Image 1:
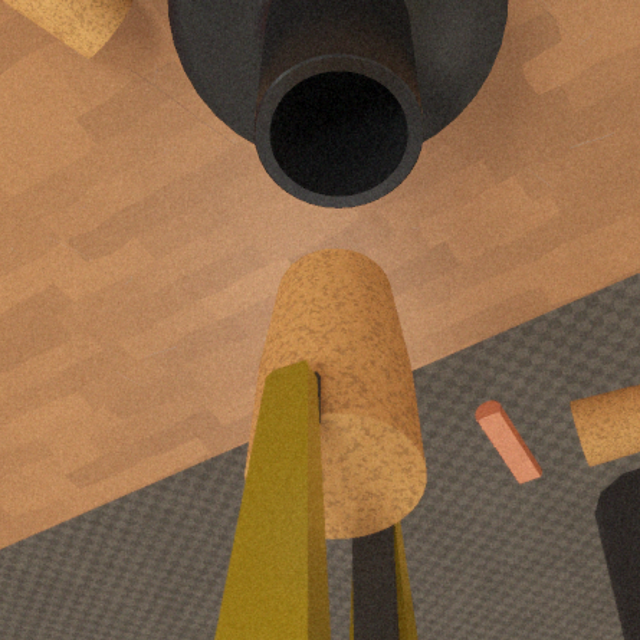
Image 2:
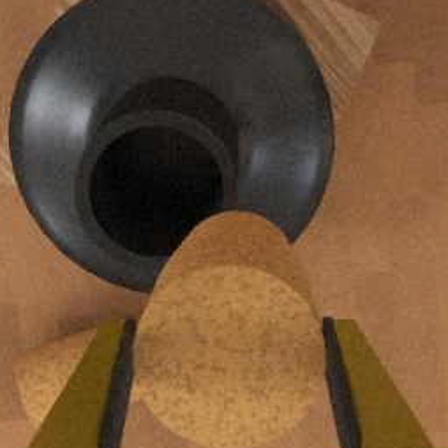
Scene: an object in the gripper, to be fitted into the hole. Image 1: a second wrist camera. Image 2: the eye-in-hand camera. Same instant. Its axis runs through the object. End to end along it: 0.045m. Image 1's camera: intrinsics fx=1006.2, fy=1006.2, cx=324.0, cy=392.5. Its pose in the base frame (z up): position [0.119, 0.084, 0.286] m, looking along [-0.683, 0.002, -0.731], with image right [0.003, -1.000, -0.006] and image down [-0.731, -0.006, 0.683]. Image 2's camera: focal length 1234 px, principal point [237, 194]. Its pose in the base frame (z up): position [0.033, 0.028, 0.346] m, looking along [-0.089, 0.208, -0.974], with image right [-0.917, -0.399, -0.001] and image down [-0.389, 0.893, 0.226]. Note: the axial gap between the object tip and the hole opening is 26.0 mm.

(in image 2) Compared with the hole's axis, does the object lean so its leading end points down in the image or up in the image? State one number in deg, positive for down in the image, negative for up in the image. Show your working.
Leading end at [236, 268]
30 mm back along its center line: [231, 324]
If it were straight, that would be at [236, 326]
The difference has a component of 2.0 px up in the image
At about 6.49 px/mm, that's 2.0 / 6.49 = 0.3 mm
Its tail end leans asin(0.3 / 30) = 1° that way, so its leading end points down in the image
So: 1
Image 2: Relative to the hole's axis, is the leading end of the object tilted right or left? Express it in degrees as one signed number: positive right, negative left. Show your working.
Leading end at [236, 268]
30 mm back along its center line: [231, 324]
If it were straight, that would be at [236, 326]
The difference has a component of 4.4 px left
At about 6.83 px/mm, that's 4.4 / 6.83 = 0.6 mm
Its tail end leans asin(0.6 / 30) = 1° that way, so its leading end points right
So: 1
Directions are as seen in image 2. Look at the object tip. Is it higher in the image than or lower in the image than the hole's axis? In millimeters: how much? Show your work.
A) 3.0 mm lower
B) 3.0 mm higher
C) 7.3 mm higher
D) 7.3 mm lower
Leading end at [236, 268], hole at [156, 192]
Gap along the axis ≈ 26.0 mm
Pushed straight in, it lands at [236, 229]
Its miss has a component of 37.3 px down in the image
Scale that way ≈ 5.11 px/mm
Offset = 37.3 / 5.11 = 7.3 mm
So: D
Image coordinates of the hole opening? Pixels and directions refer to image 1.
[338, 136]
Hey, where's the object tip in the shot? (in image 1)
[334, 296]
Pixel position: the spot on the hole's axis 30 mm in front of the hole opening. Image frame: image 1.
[339, 228]
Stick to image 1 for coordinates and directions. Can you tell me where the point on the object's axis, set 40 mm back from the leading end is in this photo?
[335, 457]
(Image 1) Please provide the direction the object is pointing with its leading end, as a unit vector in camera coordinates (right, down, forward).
[0.00, -0.67, 0.75]
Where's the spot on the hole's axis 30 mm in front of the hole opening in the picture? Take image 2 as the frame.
[144, 232]
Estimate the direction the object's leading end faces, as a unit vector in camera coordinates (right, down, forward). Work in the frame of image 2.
[0.02, -0.22, 0.98]
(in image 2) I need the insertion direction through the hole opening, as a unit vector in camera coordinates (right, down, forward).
[0.00, -0.23, 0.97]
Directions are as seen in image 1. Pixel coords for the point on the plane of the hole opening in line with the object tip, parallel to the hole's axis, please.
[334, 214]
